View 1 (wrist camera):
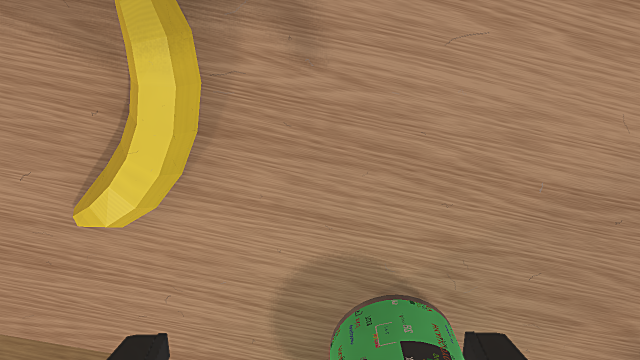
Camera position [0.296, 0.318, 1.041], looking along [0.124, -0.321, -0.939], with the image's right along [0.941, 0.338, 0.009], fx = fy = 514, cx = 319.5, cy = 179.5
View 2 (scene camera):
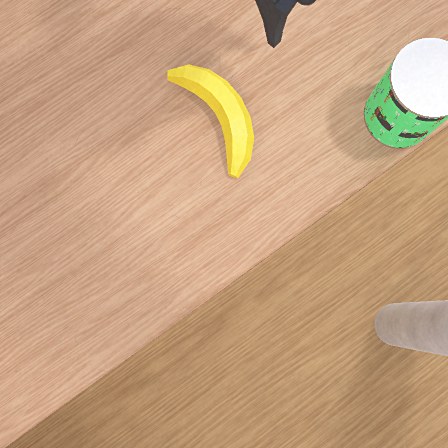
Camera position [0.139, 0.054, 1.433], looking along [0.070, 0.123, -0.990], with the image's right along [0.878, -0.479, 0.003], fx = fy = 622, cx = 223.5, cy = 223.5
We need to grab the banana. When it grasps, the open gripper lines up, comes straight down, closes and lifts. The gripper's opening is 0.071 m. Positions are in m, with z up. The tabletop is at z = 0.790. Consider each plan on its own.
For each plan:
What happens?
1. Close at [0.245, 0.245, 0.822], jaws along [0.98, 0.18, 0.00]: The fingers miss it, and close on air.
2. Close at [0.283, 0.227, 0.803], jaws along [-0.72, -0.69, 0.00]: A finger hits the banana on the way in.
